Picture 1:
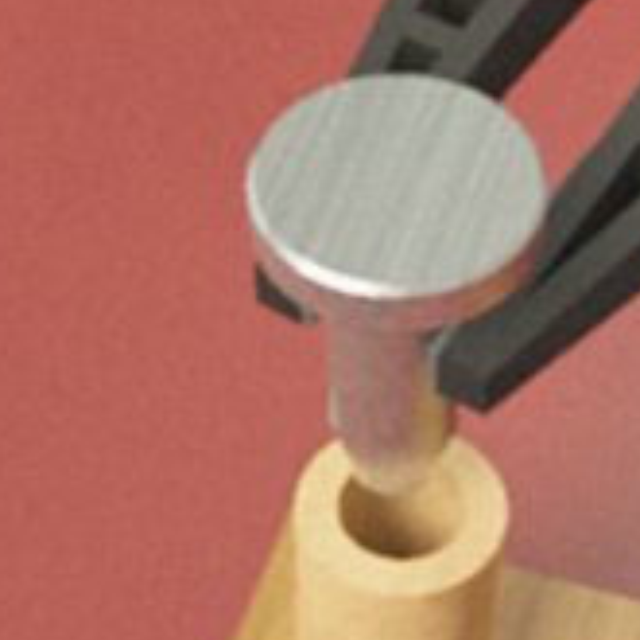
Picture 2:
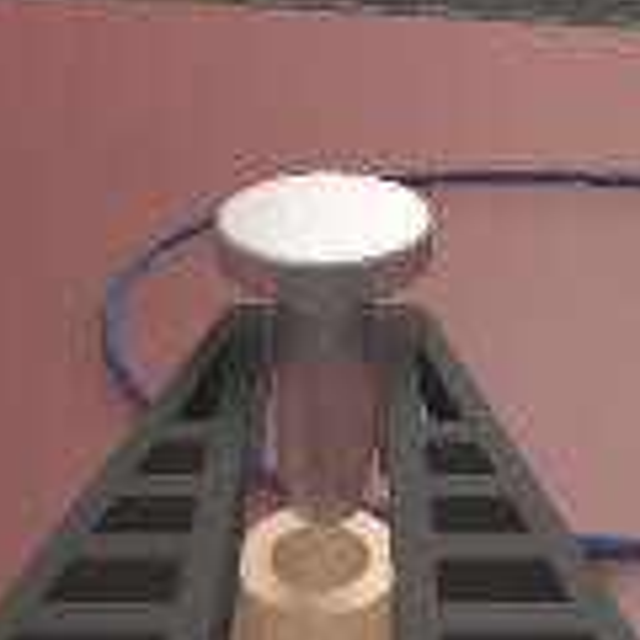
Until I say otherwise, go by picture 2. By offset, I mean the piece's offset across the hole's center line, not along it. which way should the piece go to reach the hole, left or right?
left
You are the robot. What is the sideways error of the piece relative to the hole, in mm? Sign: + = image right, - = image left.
+0.7 mm
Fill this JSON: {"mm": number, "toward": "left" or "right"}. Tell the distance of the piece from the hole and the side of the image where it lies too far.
{"mm": 0.7, "toward": "right"}
